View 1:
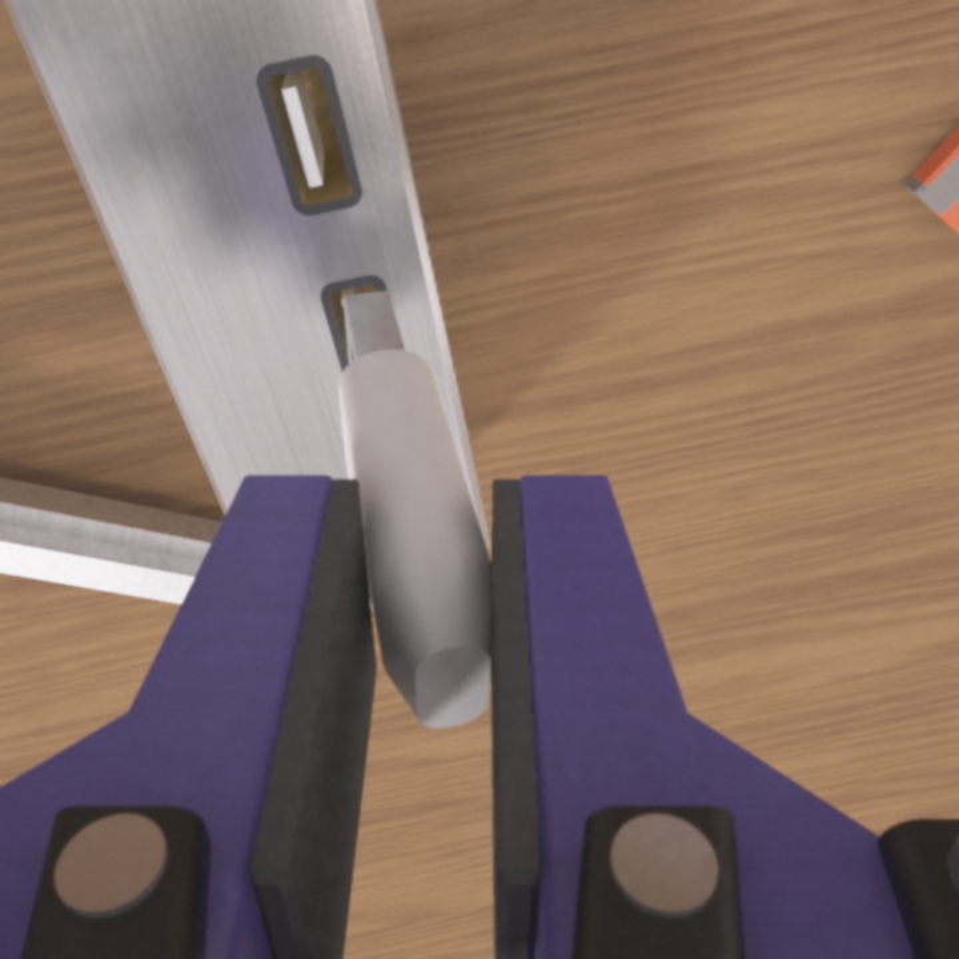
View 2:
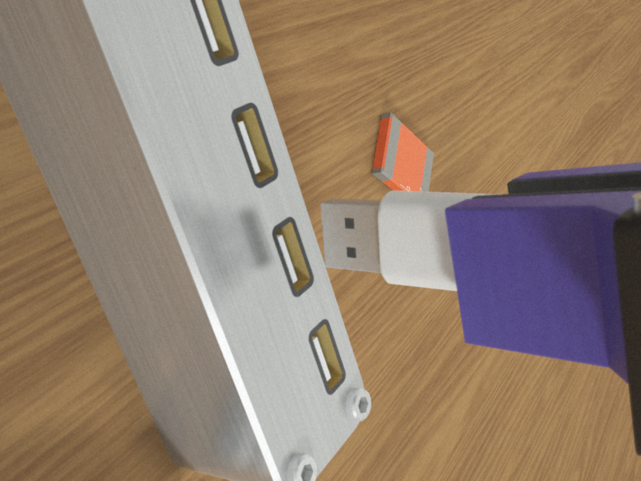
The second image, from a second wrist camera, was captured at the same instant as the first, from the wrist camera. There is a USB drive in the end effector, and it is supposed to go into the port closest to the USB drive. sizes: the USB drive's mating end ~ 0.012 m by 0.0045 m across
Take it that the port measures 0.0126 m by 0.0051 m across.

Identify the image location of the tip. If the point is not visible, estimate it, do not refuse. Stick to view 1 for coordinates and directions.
[369, 342]
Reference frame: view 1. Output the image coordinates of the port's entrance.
[366, 339]
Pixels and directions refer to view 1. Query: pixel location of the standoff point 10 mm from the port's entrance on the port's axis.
[367, 383]
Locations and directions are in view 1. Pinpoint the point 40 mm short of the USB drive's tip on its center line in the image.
[446, 663]
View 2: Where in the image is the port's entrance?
[293, 257]
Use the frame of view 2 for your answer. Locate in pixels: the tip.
[328, 232]
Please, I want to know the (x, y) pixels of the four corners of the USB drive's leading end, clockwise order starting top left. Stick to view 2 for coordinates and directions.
[319, 203], [331, 197], [336, 260], [324, 267]
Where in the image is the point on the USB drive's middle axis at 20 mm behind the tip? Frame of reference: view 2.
[432, 240]
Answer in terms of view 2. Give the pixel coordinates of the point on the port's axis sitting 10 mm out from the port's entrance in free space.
[335, 255]
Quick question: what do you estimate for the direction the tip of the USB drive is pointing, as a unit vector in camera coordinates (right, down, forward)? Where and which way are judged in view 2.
[-0.87, -0.07, 0.49]
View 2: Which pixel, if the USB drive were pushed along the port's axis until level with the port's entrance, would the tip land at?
[290, 235]
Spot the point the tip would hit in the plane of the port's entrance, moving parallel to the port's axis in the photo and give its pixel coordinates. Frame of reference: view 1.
[367, 304]
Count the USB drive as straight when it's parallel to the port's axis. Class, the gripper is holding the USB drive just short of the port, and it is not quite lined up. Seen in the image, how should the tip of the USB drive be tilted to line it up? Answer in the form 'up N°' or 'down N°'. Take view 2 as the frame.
down 7.0°
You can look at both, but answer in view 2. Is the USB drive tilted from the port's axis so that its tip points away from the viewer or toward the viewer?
Toward
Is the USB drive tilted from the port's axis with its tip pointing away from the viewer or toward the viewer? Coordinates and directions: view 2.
Toward
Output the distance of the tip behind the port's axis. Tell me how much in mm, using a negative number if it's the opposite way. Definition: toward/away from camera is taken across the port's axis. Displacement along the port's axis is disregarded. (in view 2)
-0.5
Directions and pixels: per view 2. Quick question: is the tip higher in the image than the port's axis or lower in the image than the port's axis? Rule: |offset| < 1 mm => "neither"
Higher
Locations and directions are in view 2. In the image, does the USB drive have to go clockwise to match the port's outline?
No.
